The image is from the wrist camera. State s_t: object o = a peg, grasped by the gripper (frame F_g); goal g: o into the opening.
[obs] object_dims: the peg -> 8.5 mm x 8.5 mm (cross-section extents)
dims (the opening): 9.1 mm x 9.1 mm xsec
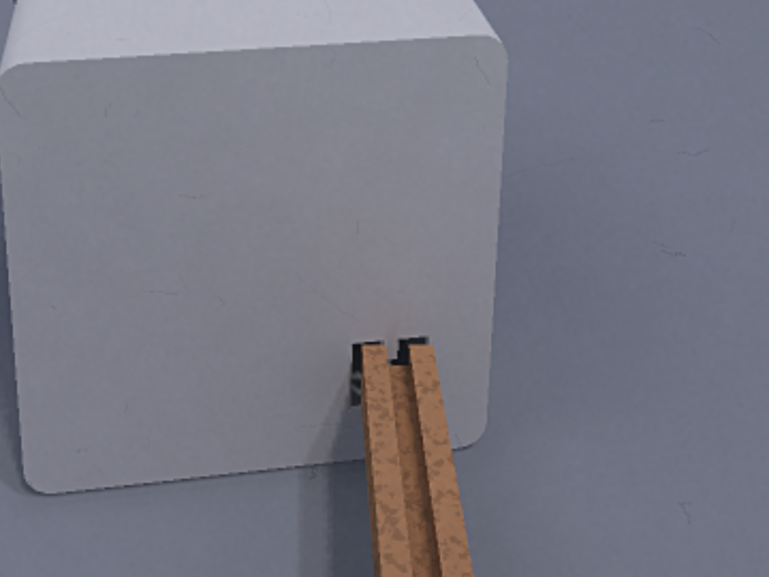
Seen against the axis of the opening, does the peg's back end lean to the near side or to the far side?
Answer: Near side
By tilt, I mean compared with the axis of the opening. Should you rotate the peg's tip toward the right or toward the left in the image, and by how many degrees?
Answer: Toward the left, 7°
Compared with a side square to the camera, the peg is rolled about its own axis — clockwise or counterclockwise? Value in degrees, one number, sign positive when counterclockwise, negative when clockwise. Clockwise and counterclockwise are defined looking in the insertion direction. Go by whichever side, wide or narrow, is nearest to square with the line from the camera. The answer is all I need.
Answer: -7
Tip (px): [396, 374]
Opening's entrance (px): [389, 373]
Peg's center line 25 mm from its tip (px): [419, 559]
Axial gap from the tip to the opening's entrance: 0.9 mm
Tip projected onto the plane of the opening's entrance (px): [395, 369]
